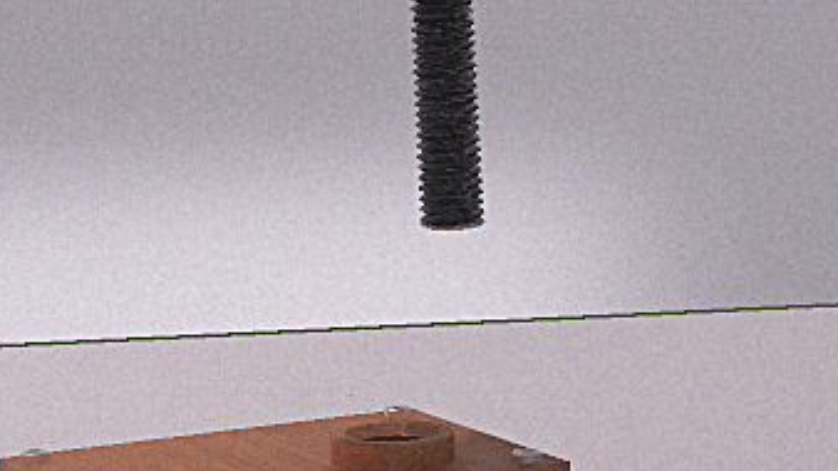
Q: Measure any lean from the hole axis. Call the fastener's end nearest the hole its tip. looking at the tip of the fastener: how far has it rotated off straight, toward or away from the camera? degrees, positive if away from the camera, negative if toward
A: +4°
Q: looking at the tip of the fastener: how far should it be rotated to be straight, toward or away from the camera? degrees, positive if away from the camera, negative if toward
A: -4°
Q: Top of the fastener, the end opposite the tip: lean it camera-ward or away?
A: Away
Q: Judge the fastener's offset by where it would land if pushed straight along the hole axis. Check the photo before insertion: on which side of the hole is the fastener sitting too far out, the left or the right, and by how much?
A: The right, 12.2 mm
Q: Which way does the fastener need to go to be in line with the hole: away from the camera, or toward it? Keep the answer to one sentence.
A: It needs to go toward the camera.
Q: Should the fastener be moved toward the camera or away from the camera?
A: toward the camera
